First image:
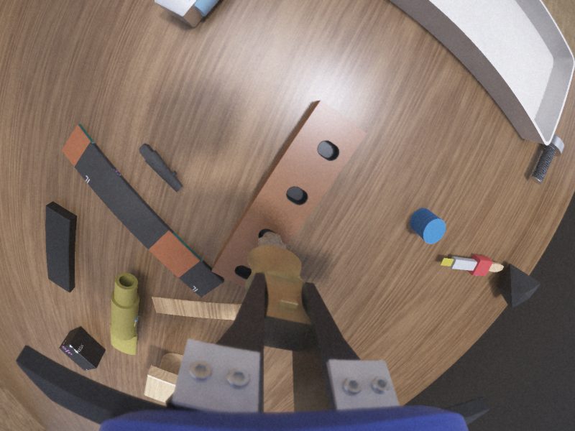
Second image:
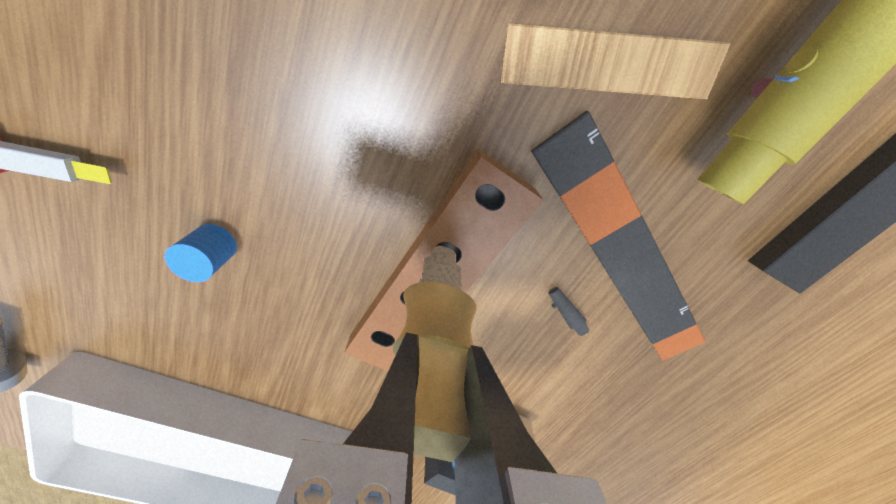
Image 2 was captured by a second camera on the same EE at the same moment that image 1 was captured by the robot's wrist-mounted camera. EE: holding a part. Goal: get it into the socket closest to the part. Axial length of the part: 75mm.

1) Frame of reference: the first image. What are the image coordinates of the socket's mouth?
[268, 237]

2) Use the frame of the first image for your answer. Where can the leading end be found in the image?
[271, 238]

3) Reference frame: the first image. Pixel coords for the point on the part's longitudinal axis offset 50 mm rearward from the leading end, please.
[277, 289]

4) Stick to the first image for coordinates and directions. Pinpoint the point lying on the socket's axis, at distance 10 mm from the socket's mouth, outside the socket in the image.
[268, 246]

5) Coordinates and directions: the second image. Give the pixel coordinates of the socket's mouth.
[448, 253]

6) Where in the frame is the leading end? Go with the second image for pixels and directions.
[443, 254]

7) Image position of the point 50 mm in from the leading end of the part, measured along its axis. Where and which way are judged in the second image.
[437, 354]

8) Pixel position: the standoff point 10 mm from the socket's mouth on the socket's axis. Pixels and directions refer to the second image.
[448, 266]

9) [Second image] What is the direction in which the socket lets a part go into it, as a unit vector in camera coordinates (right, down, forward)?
[-0.01, -0.51, 0.86]

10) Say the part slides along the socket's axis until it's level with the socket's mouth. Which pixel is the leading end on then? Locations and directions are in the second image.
[443, 252]

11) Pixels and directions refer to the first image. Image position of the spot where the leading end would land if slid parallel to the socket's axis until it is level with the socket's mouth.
[271, 237]

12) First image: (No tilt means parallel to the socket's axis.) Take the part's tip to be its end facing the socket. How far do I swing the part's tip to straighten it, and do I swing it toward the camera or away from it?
5°, toward the camera

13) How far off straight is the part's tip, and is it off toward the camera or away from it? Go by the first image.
5°, away from the camera

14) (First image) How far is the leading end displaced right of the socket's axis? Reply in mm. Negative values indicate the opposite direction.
1.9

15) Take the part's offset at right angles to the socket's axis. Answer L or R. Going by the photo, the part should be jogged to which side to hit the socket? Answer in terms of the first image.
L

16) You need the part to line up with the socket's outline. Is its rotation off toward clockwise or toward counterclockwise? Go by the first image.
It's off toward counterclockwise.

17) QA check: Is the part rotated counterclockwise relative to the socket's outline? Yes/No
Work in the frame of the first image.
Yes

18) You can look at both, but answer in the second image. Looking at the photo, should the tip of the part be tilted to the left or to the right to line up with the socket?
To the left.

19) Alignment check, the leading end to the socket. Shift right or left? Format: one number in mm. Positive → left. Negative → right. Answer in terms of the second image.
-1.9
